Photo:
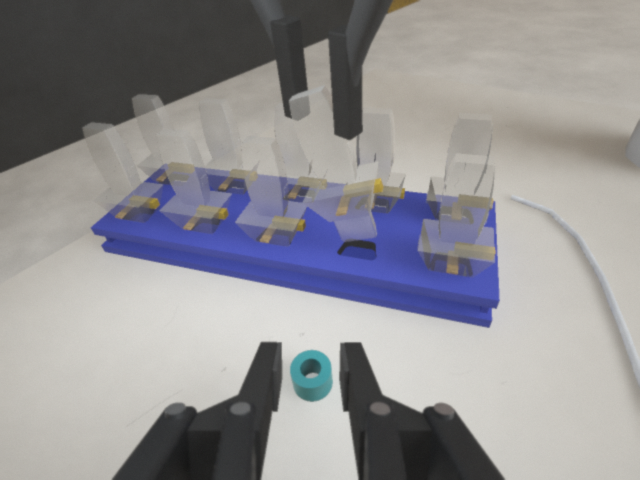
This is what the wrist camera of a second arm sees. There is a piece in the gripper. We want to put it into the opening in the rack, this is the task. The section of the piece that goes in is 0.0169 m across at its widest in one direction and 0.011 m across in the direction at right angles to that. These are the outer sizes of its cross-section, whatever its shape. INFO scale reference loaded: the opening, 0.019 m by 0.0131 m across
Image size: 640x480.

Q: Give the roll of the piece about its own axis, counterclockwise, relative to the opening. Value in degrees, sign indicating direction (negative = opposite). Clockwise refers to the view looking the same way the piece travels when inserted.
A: +4
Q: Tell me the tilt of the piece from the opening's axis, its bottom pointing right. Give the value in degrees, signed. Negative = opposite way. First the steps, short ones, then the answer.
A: Bottom at [360, 232]
50 mm back along its center line: [322, 134]
If it were straight, that would be at [361, 131]
The difference has a component of 38.8 px left
At about 2.61 px/mm, that's 38.8 / 2.61 = 14.9 mm
Its upper end leans asin(14.9 / 50) = 17° that way, so its bottom points right
=> +17
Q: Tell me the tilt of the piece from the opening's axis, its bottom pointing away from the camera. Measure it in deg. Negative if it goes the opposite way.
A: -4
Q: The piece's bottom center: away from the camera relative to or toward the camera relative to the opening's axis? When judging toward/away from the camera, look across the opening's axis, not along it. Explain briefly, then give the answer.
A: Bottom at [360, 232], opening at [358, 248]
Gap along the axis ≈ 11.6 mm
Pushed straight in, it lands at [360, 251]
Its miss has a component of 2.4 px toward the camera
Scale that way ≈ 1.41 px/mm
Offset = 2.4 / 1.41 = 1.7 mm
=> Toward
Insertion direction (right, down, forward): [0.07, 0.75, 0.65]
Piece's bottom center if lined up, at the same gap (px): [358, 230]
